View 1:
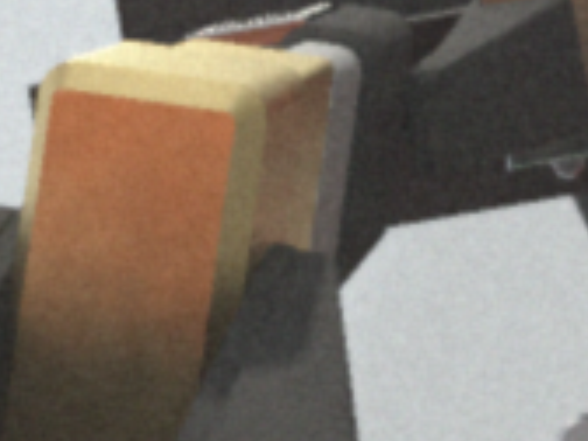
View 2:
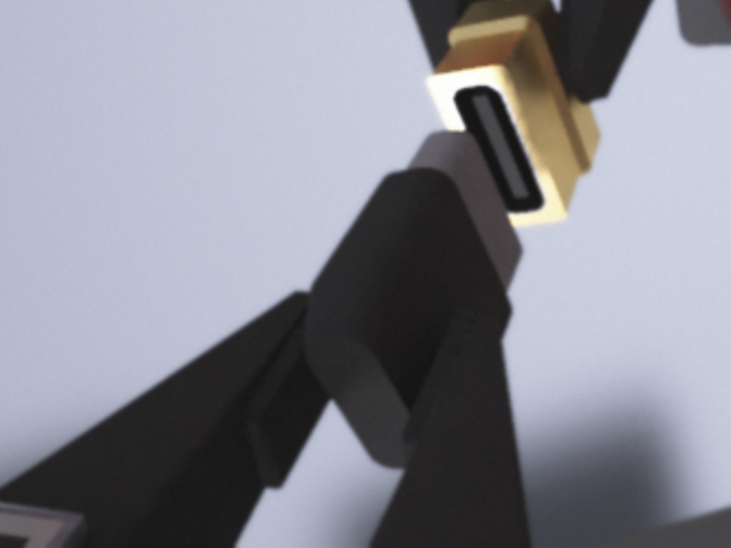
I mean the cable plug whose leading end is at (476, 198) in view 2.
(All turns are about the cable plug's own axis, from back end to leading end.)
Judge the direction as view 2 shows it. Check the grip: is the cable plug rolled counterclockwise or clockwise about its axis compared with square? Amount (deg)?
18.0° counterclockwise
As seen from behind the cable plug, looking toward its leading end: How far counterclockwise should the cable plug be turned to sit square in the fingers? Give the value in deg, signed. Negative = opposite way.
-18.0
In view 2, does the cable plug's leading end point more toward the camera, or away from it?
away
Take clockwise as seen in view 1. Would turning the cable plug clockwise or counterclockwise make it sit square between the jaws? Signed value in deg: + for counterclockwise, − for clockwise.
18.0
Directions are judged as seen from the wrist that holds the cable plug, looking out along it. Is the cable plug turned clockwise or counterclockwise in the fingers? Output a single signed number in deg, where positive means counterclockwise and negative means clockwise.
18.0
